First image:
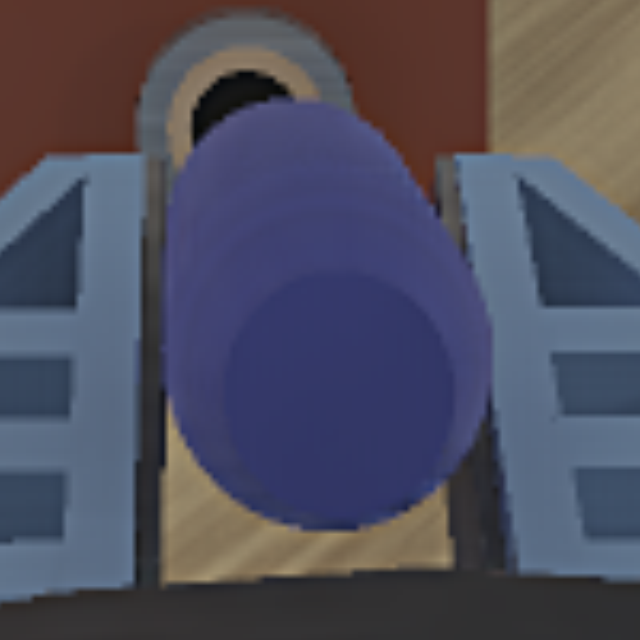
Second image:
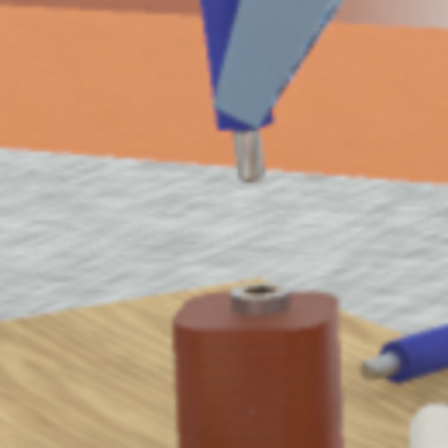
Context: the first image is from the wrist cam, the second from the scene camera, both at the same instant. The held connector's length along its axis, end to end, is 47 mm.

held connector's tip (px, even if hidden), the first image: (284, 200)
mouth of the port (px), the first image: (246, 128)
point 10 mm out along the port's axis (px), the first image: (250, 167)
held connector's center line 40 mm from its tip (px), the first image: (328, 355)
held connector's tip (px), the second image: (252, 180)
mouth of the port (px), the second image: (260, 290)
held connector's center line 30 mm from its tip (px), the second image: (233, 31)
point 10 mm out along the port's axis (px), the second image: (258, 241)
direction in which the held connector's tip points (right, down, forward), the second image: [0.13, 0.99, 0.11]
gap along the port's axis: 0.022 m
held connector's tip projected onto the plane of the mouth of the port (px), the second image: (256, 288)
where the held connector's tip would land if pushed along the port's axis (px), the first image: (272, 110)
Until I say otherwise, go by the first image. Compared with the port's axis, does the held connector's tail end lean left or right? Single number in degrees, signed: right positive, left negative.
0
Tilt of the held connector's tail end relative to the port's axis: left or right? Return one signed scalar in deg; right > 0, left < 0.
0
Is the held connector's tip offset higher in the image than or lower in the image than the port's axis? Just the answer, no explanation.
higher
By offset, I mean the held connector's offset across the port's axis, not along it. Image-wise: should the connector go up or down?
Down
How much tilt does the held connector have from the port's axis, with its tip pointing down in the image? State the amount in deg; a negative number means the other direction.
+5
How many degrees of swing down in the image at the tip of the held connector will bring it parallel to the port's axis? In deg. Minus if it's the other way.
-5
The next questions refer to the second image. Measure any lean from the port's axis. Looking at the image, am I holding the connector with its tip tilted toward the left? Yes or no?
No
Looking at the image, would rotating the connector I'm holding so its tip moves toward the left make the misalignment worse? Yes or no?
No
